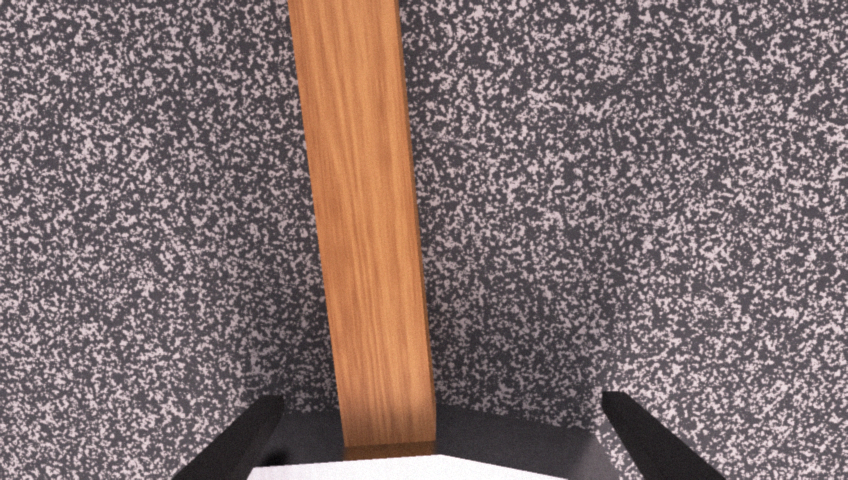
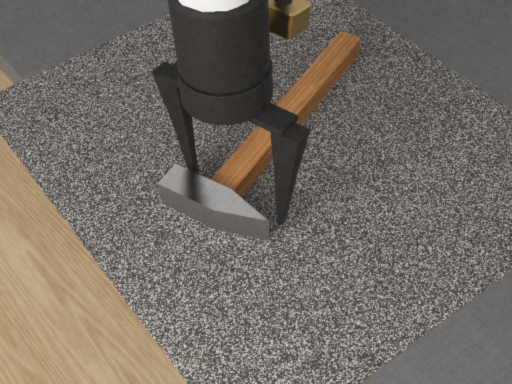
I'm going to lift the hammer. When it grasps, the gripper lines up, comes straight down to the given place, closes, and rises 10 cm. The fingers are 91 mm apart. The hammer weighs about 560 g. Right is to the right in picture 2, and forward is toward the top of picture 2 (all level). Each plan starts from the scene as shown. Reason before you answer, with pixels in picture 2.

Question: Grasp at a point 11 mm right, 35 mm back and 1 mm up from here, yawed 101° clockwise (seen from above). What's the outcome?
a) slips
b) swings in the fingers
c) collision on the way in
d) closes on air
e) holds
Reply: Open fingertips: (208, 258) and (287, 200)
Their height above the table: 11 mm
Way in: clear.
The fingers overlap it by 17 mm from their tips.
Width at the pads: 11 mm
Once gripped, the pads press on it about 15° from head-on.
Weight: about 560 g
Center of mass: (219, 188), 51 mm horizontally from the middle of where it's gripped
That's more twist than the pads can resist.
Answer: b

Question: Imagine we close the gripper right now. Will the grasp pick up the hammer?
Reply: Open fingertips: (197, 177) and (278, 221)
Their height above the table: 9 mm
Way in: clear.
The fingers overlap it by 11 mm from their tips.
Width at the pads: 24 mm
Once gripped, the pads press on it head-on.
Weight: about 560 g
Center of mass: (219, 188), 3 mm horizontally from the middle of where it's gripped
The pads can hold that.
Answer: Yes

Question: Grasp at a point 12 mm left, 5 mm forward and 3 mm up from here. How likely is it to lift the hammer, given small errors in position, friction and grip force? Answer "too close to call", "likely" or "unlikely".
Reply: Open fingertips: (183, 170) and (264, 214)
Their height above the table: 13 mm
Way in: clear.
The fingers overlap it by 15 mm from their tips.
Width at the pads: 26 mm
Once gripped, the pads press on it head-on.
Weight: about 560 g
Center of mass: (219, 188), 7 mm horizontally from the middle of where it's gripped
The pads can hold that.
Answer: likely

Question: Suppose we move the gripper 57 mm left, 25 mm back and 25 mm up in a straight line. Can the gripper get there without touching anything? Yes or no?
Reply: Path of the gripper's tip: (236, 198) to (167, 204)
Height above the table: 9 mm to 34 mm
After 7 mm, a finger hits the hammer at (185, 168).
Answer: No

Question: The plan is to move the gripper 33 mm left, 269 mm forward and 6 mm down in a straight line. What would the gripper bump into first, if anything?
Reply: Path of the gripper's tip: (236, 198) to (212, 20)
Height above the table: 9 mm to 4 mm
After 76 mm, a finger hits the hammer at (265, 151).
Answer: The hammer
